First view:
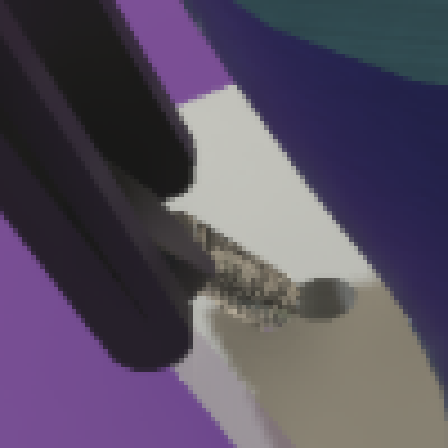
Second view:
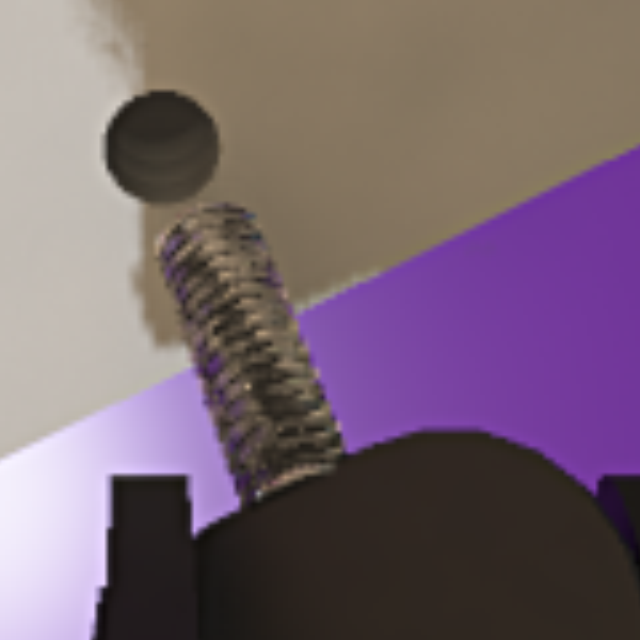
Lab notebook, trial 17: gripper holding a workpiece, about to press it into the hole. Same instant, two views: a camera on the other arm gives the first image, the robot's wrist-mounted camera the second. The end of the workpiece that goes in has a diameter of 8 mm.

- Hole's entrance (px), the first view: [323, 298]

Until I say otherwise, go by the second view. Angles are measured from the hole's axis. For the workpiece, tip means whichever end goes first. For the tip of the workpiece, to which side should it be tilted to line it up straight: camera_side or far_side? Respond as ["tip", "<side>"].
["tip", "far_side"]

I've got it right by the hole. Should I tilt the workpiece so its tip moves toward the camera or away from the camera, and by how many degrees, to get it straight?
Tip away from the camera, 33°
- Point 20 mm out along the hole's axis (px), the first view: [304, 183]
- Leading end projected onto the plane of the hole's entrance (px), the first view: [280, 319]

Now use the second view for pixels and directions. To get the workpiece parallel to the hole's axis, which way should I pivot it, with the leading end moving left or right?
Right

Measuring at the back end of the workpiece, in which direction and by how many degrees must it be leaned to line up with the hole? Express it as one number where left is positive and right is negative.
+11°
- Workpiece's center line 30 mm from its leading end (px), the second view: [351, 635]

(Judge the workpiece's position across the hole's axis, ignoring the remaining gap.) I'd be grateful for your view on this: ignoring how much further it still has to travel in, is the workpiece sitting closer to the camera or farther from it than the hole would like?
farther

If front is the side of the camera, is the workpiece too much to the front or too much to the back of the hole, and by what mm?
Too much to the back, 6.0 mm.
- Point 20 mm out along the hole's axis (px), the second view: [170, 249]

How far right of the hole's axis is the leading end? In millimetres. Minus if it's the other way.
2.5
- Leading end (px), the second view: [205, 235]
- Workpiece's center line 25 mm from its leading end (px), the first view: [150, 227]
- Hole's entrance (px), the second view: [161, 148]
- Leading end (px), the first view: [277, 305]
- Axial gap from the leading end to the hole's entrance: 2.6 mm
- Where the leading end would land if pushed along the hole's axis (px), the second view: [203, 222]

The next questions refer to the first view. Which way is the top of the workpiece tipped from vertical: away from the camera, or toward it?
toward

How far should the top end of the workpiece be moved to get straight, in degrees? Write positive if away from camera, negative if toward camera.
+14°
